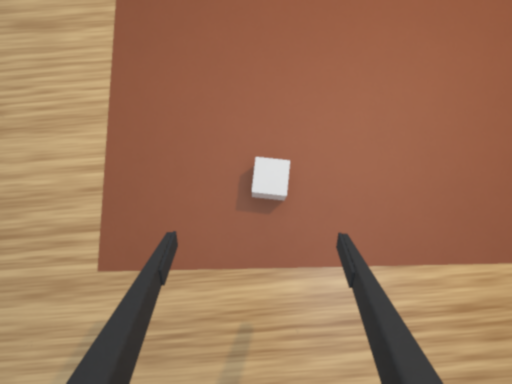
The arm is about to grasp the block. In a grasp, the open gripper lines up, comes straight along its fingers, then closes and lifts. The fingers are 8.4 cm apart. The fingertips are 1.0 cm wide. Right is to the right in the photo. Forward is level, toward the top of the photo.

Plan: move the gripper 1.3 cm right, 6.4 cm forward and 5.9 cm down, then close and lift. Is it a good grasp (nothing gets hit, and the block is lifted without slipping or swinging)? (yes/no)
no
